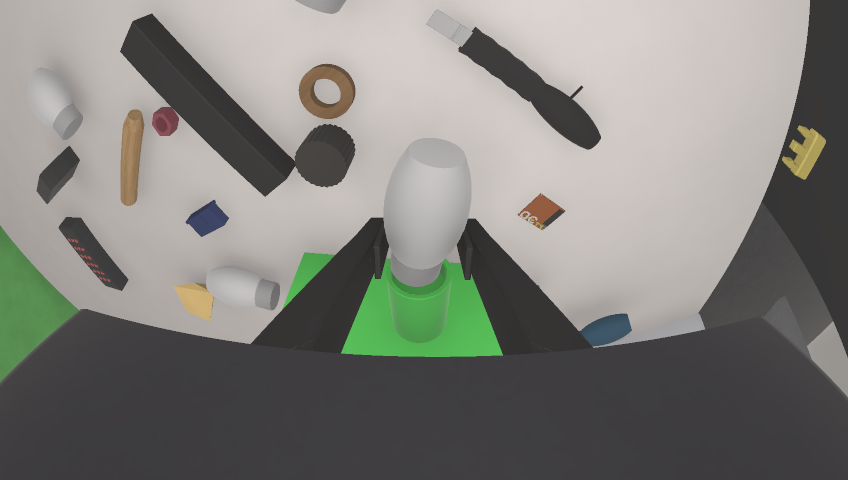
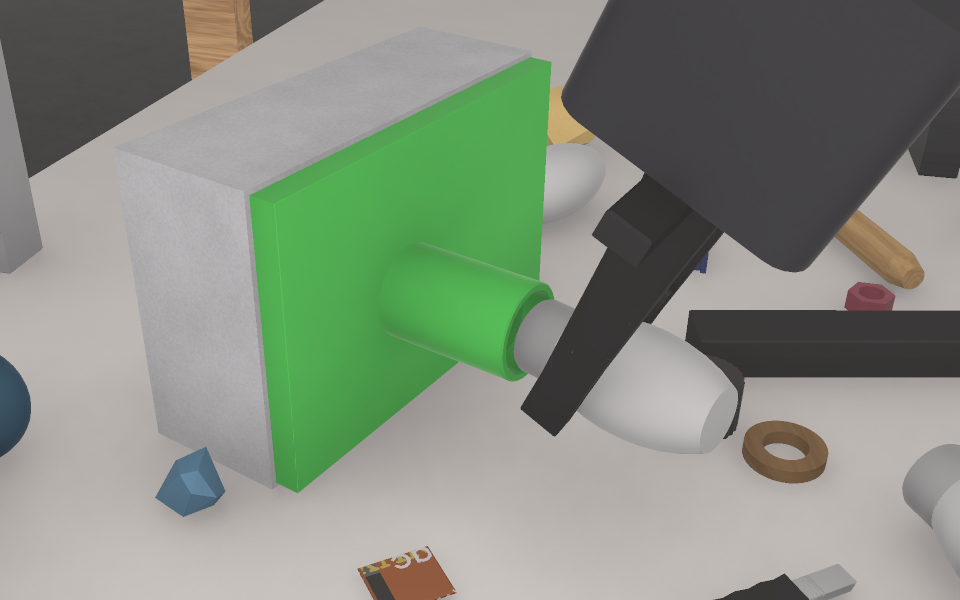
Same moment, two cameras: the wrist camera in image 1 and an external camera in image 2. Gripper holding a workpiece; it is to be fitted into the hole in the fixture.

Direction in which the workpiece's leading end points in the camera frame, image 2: [-0.76, -0.35, 0.54]

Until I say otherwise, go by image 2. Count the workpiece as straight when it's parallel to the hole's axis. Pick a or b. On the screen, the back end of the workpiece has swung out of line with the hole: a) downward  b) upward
a

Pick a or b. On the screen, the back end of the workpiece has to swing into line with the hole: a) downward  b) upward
b
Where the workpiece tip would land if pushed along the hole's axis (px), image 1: [415, 269]
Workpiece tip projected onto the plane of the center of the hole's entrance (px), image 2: [532, 332]
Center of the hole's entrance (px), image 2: [529, 332]

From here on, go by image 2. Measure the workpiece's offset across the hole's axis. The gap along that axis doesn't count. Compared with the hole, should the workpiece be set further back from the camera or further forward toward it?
Further forward

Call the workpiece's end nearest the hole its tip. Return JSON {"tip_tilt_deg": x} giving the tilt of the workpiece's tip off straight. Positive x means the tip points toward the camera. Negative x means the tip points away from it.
{"tip_tilt_deg": -6}

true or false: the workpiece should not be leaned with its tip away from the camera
true
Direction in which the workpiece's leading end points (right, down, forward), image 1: [-0.14, 0.68, 0.72]
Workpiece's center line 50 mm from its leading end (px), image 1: [436, 155]
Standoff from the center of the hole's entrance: 1 mm
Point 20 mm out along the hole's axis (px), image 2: [602, 358]
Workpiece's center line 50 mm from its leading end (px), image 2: [714, 418]
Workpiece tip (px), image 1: [415, 267]
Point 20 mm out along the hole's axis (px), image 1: [418, 235]
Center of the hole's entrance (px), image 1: [418, 271]
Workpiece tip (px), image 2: [537, 334]

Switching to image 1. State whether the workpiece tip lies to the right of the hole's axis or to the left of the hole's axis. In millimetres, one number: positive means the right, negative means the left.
-1

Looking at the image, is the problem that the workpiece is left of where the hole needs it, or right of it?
It's left of it.

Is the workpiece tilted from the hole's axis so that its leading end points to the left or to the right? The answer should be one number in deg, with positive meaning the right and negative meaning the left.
-8

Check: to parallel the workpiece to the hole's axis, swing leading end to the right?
Yes
